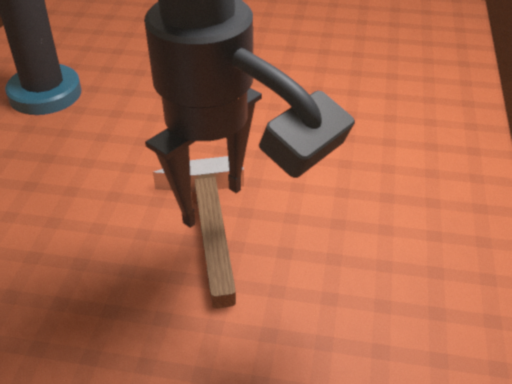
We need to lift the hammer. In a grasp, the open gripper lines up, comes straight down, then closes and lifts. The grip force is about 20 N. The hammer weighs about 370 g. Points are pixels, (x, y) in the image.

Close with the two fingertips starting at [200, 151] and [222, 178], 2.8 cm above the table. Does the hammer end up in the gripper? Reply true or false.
false
